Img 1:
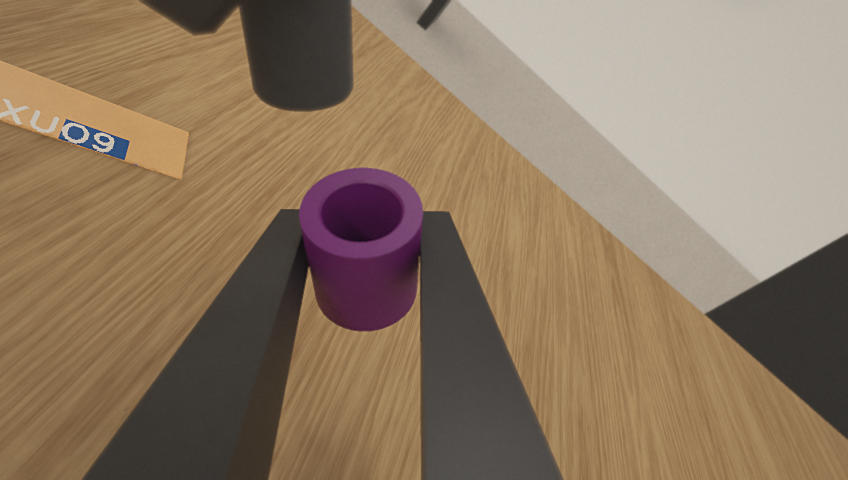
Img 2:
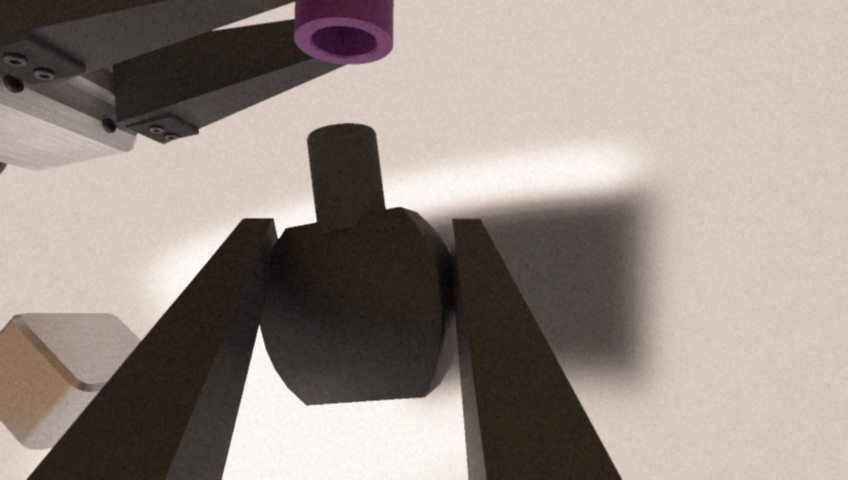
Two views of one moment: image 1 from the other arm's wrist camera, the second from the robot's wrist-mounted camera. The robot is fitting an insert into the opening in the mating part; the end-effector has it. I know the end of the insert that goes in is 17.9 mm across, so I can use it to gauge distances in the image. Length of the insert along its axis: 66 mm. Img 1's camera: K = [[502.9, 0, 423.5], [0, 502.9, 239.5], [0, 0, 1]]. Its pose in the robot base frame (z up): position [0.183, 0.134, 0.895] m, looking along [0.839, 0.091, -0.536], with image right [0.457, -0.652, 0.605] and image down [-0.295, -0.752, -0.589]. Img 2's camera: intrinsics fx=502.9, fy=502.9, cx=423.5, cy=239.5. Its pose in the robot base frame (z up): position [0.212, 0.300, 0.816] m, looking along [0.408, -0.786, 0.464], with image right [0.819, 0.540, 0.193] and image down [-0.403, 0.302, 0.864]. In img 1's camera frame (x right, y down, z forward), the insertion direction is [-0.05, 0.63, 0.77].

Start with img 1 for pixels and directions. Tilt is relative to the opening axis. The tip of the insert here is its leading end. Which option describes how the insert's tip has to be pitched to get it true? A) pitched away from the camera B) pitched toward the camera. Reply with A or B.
A

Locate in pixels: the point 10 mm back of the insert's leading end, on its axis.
[299, 33]

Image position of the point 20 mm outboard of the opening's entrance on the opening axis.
[357, 139]

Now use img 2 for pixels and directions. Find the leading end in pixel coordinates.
[341, 134]

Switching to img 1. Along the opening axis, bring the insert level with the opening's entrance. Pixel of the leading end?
[321, 200]

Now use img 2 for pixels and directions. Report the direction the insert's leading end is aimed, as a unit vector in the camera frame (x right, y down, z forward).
[-0.14, -0.99, 0.09]

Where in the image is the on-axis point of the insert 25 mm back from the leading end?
[353, 229]

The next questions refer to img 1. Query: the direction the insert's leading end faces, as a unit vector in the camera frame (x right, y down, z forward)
[-0.07, 0.73, 0.68]

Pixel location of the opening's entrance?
[361, 209]

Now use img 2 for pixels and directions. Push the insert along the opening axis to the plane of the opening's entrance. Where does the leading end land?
[342, 25]

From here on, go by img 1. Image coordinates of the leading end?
[304, 88]

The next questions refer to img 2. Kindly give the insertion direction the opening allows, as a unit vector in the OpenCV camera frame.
[0.00, -1.00, 0.09]

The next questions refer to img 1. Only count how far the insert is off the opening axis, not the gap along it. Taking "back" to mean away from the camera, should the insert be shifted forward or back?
forward

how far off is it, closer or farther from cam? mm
farther, 4.0 mm

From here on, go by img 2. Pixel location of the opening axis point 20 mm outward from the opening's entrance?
[343, 112]

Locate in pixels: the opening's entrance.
[344, 43]
